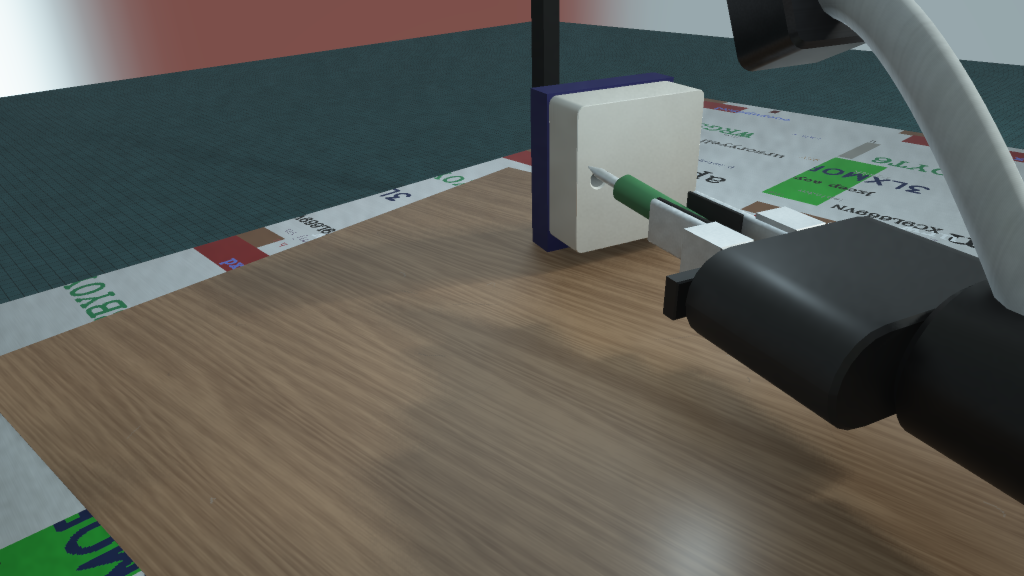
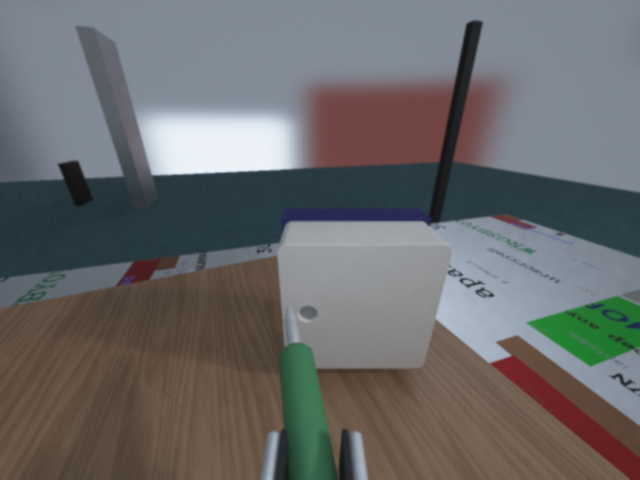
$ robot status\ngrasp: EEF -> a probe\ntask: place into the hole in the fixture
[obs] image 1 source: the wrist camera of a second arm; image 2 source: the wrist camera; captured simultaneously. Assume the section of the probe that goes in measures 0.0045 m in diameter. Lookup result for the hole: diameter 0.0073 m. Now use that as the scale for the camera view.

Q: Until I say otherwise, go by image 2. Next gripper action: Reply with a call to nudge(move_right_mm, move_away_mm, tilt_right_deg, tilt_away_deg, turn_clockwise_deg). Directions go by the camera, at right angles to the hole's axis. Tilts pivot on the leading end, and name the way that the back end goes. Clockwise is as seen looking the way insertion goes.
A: nudge(8.3, 6.9, -13, -10, 0)
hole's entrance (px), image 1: (598, 179)
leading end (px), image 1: (588, 166)
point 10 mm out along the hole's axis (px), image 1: (611, 185)
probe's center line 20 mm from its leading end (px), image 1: (621, 186)
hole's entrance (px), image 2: (307, 314)
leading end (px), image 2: (288, 304)
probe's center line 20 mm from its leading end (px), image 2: (295, 351)
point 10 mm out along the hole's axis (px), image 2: (306, 332)
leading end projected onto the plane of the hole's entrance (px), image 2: (289, 299)
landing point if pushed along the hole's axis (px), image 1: (584, 164)
